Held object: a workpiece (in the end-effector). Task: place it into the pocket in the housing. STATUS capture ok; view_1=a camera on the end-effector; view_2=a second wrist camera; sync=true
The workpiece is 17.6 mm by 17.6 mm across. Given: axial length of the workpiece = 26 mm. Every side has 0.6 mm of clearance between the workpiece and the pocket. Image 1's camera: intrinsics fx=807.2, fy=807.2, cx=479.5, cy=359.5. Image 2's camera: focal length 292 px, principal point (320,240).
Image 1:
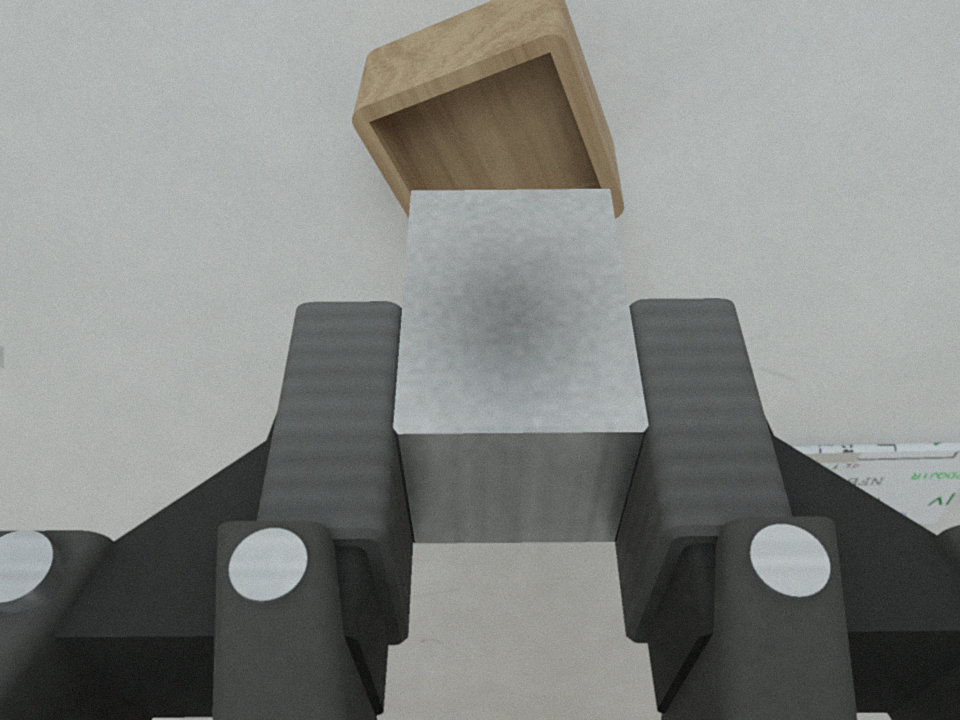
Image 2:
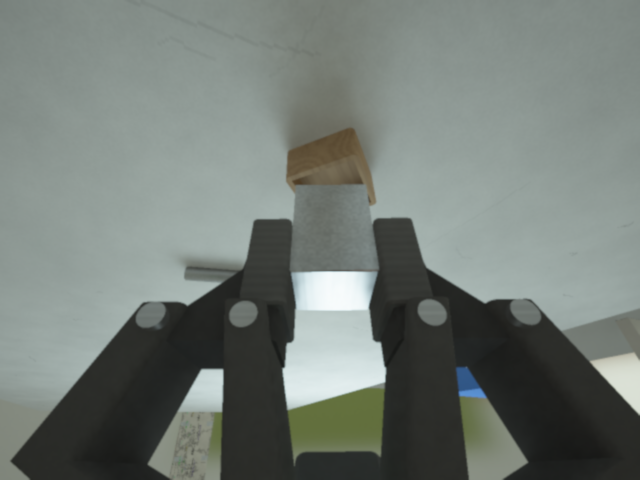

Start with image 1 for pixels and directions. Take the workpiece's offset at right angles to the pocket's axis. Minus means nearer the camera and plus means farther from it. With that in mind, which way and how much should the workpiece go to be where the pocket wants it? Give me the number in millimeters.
-3.8 mm
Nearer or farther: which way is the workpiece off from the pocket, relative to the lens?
Farther
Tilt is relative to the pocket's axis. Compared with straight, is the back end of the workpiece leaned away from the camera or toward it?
Away from the camera
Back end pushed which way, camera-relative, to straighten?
Toward the camera.
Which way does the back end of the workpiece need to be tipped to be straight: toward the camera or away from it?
The back end needs to be tipped toward the camera.
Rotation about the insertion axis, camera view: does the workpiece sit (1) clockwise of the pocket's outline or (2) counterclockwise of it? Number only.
1
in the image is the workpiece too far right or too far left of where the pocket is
too far right
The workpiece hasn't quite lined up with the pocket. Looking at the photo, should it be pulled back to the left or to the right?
It should be pulled back to the left.
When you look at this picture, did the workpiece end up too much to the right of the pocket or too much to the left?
right
